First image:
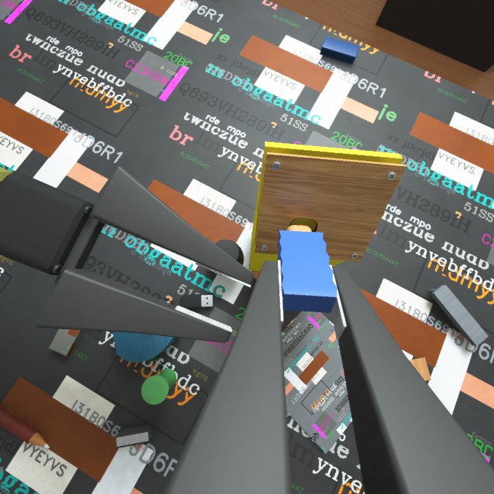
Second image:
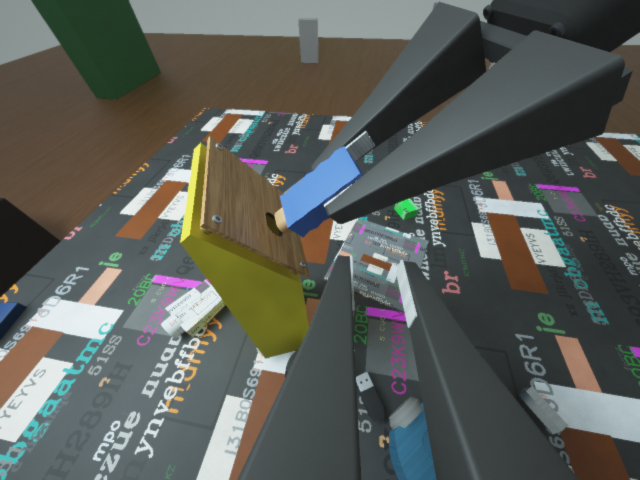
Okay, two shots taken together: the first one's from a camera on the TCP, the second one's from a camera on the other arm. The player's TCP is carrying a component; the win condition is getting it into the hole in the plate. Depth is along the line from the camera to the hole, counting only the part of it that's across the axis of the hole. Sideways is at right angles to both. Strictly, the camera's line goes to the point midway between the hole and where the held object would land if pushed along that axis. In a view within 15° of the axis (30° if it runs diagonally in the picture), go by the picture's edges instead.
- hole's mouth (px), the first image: [303, 226]
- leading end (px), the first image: [298, 232]
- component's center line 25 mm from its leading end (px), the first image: [302, 262]
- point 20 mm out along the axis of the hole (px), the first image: [306, 249]
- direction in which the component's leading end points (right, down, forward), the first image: [0.06, -0.66, 0.75]
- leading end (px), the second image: [281, 223]
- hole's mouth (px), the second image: [274, 224]
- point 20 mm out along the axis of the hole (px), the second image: [300, 204]
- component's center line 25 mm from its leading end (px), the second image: [316, 197]
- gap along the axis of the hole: 4.9 mm
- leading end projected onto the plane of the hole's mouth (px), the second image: [275, 228]
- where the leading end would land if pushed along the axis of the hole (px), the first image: [297, 227]
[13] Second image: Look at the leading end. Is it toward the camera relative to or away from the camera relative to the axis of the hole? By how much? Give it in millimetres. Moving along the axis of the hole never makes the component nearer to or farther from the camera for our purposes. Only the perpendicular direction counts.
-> toward, 2.2 mm
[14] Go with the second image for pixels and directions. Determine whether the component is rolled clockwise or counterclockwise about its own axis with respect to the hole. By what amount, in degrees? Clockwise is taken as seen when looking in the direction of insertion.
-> counterclockwise, 2°
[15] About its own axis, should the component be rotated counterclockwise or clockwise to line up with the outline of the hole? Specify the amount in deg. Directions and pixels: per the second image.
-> clockwise, 2°
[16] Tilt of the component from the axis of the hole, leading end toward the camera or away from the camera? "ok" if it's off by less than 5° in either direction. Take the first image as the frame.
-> ok
